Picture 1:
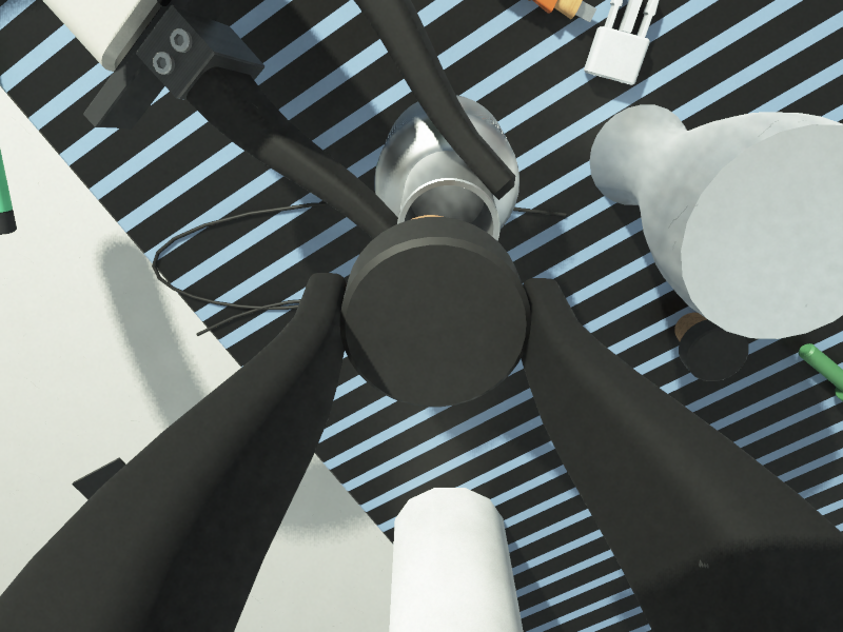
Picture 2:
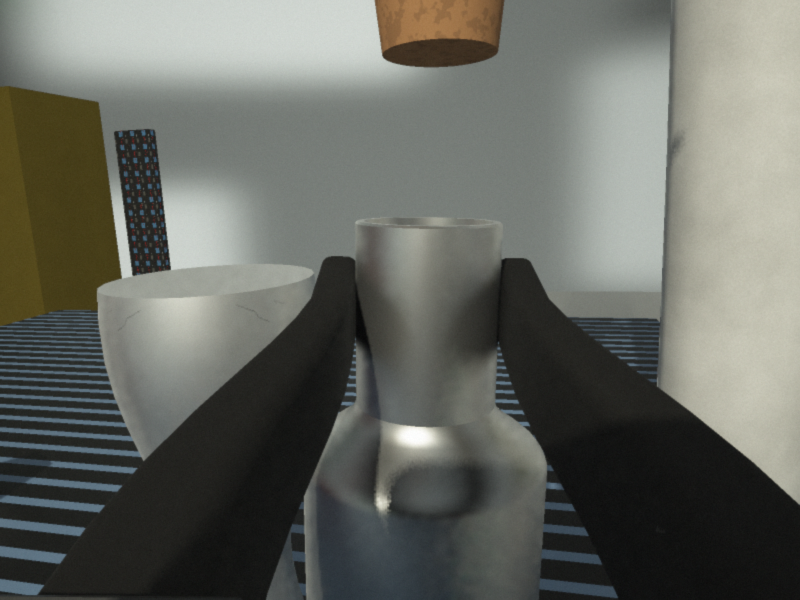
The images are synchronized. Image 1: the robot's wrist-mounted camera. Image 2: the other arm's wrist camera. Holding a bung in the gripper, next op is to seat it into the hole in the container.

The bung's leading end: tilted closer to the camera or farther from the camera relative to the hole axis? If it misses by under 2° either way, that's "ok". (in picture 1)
ok
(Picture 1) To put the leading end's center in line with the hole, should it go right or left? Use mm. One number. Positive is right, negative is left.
+4.3
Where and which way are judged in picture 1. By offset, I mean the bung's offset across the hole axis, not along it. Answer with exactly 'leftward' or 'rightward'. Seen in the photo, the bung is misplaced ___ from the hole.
leftward
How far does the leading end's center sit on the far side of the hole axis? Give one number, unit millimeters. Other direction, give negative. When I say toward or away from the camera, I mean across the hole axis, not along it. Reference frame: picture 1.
-3.0
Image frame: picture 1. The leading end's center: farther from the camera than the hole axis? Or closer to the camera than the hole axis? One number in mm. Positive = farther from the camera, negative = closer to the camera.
-3.0
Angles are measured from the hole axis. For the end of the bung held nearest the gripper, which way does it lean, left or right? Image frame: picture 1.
right
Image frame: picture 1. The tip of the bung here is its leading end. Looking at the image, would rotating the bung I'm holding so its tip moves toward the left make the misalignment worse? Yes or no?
Yes
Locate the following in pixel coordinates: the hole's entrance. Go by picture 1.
[448, 229]
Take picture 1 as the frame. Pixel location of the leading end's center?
[430, 257]
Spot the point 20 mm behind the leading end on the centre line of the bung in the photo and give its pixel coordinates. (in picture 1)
[433, 294]
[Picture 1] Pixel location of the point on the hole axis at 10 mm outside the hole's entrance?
[448, 242]
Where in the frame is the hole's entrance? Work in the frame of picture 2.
[428, 221]
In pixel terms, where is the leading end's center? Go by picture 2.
[439, 54]
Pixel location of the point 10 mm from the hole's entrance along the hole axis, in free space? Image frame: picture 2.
[429, 165]
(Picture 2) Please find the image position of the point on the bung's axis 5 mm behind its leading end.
[439, 22]
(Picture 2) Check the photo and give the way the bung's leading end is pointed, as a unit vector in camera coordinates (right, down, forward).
[0.02, 0.99, 0.17]
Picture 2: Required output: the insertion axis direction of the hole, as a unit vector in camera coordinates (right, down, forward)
[-0.01, 0.98, 0.20]
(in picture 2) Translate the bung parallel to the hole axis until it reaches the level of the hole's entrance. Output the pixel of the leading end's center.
[436, 223]
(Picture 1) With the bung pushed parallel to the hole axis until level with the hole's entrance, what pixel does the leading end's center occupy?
[431, 218]
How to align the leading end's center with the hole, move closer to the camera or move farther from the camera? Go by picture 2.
Farther
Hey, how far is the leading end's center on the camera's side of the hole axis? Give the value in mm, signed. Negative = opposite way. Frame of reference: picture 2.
+5.1
